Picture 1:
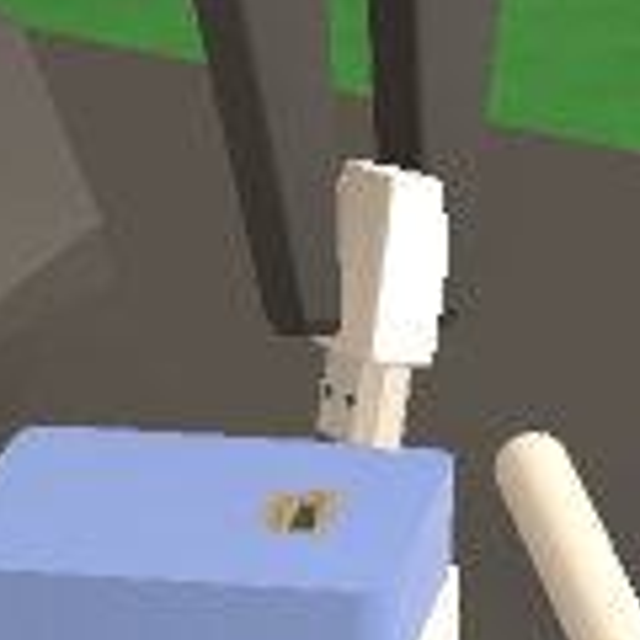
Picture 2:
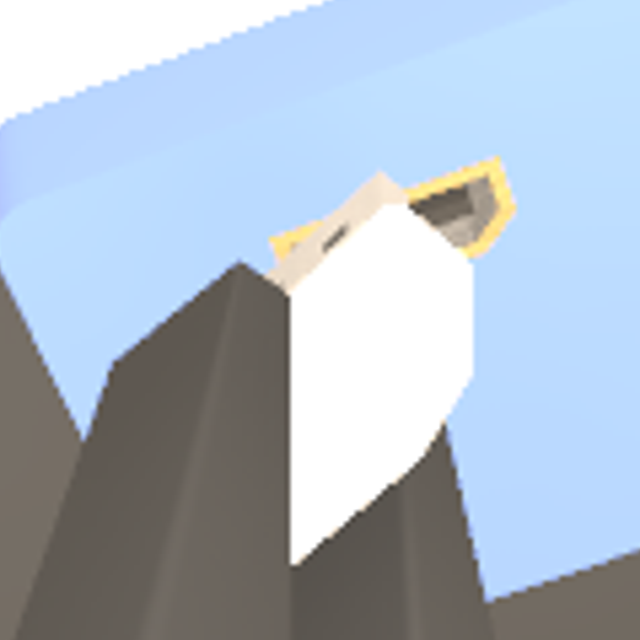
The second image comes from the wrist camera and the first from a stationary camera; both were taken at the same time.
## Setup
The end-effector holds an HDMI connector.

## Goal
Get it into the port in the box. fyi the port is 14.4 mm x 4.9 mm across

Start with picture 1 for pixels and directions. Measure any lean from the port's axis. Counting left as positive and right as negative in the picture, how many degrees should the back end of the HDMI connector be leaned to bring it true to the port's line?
7°
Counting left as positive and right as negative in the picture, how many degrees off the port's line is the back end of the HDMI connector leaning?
-7°
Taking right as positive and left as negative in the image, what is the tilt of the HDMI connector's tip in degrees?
-7°
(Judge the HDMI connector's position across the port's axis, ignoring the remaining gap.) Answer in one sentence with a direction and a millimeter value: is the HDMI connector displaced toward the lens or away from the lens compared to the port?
It is displaced 3.7 mm away from the lens.
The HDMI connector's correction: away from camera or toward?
Toward the camera.
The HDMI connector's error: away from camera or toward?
Away from the camera.
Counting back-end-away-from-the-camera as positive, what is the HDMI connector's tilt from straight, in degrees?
9 degrees
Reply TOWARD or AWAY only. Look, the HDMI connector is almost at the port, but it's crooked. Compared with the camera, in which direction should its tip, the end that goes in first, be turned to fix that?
AWAY
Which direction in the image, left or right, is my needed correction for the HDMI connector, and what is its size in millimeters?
Left, 5.2 mm
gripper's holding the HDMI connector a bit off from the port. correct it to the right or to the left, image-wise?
to the left
